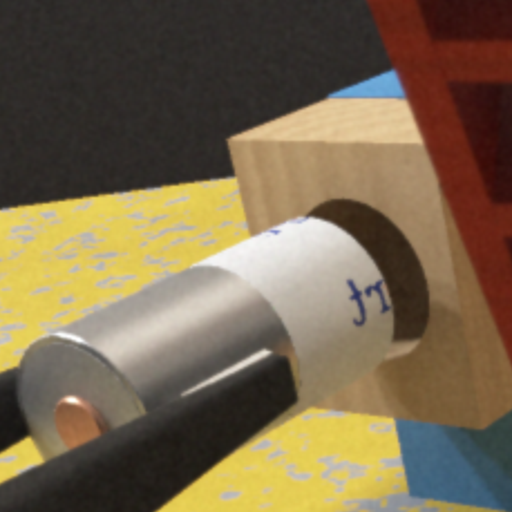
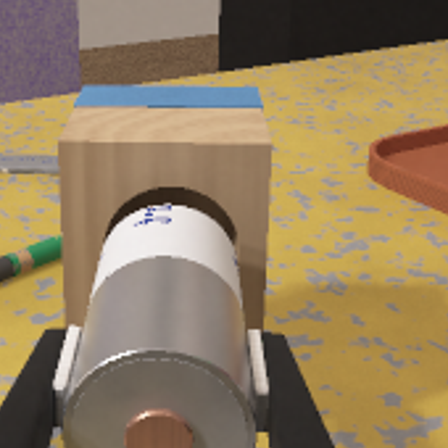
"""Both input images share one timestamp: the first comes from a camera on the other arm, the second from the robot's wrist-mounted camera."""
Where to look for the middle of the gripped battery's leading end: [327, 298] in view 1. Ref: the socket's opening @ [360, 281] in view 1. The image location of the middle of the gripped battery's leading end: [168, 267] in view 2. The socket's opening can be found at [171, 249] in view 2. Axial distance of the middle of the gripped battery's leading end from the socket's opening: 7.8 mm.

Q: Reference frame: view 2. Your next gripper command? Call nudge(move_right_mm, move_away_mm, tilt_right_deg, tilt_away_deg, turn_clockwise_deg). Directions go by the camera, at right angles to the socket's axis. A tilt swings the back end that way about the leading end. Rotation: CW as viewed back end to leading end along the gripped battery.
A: nudge(0.3, -0.1, 0, 0, 0)
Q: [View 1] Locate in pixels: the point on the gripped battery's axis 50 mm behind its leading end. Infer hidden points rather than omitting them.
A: [85, 426]
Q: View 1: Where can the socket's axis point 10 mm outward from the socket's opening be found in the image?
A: [319, 303]
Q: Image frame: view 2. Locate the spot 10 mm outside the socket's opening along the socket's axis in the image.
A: [169, 272]
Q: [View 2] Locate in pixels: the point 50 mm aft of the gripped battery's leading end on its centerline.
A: [158, 435]
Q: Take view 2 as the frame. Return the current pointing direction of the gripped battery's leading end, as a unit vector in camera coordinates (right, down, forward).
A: [0.04, -0.32, 0.95]
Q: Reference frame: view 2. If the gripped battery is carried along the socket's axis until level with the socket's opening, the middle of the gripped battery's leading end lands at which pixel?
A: [169, 250]
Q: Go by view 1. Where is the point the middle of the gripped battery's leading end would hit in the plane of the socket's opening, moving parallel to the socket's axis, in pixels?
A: [359, 281]
